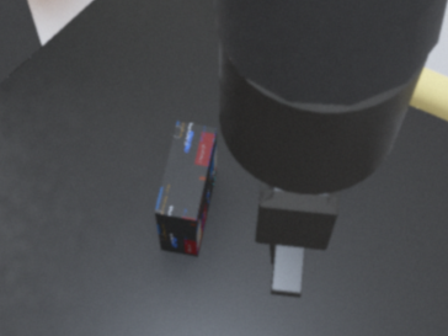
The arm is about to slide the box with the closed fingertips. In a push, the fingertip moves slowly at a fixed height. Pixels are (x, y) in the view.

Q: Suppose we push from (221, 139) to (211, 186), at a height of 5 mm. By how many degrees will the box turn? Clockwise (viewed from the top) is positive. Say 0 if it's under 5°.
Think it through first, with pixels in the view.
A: In the view, it goes mostly down.
The center of mass is at (187, 191). Projected to the push's height, it's at (189, 207).
The push's line passes right of the center of mass.
Pushing down, right of the center of mass, turns it clockwise.
Answer: 8
